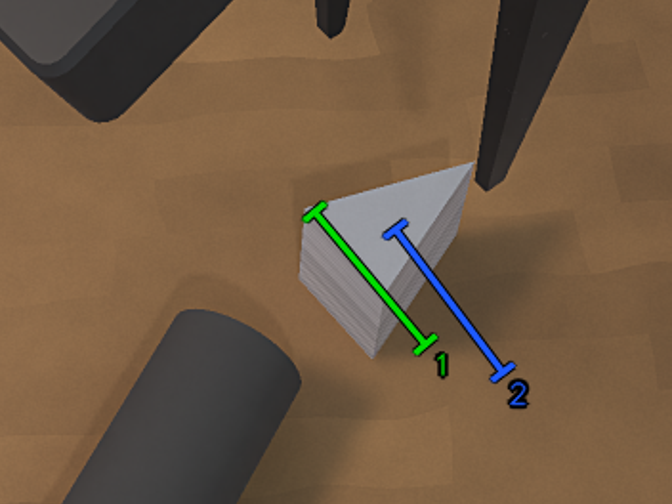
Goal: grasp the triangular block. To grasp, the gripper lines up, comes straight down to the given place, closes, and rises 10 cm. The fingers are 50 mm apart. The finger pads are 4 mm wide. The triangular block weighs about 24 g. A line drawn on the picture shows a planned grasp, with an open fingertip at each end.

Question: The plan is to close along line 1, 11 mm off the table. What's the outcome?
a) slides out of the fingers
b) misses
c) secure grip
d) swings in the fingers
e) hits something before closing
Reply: c
